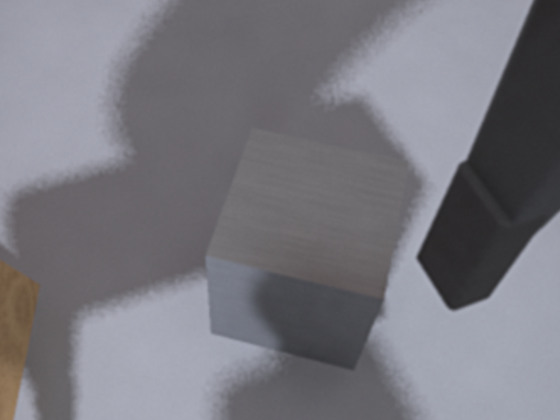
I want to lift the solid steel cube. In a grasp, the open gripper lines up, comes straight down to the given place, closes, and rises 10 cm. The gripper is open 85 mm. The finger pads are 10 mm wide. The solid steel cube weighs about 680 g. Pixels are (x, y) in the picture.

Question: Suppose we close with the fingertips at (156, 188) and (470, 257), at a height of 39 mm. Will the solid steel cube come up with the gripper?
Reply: Yes.
